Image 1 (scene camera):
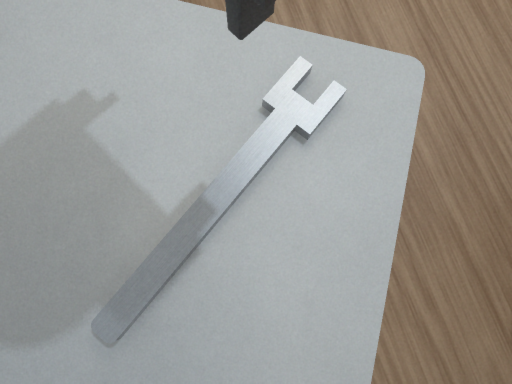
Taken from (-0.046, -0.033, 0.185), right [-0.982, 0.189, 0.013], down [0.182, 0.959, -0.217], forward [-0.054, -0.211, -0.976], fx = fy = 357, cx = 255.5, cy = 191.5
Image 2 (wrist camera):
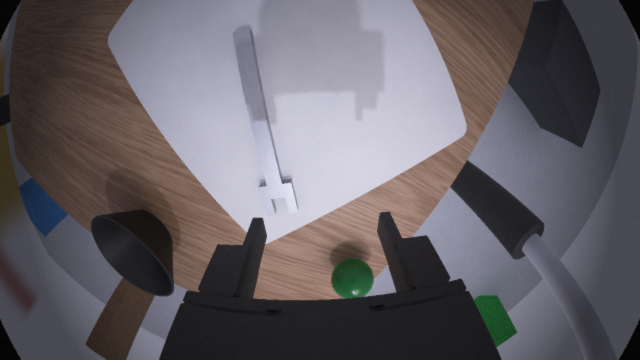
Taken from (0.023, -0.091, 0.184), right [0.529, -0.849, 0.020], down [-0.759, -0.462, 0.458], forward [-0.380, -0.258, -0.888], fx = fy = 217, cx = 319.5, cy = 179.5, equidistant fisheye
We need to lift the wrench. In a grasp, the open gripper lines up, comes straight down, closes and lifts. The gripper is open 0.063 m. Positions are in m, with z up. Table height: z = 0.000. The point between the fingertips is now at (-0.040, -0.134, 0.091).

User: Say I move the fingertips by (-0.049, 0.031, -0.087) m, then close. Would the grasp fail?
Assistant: No

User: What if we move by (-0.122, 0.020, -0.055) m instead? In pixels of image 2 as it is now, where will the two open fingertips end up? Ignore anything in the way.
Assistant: (215, 257) and (270, 259)

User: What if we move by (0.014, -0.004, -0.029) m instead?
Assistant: (289, 186) and (385, 181)

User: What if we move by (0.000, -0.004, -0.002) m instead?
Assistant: (272, 226) and (381, 221)

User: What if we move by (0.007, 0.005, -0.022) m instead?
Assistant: (269, 193) and (369, 189)
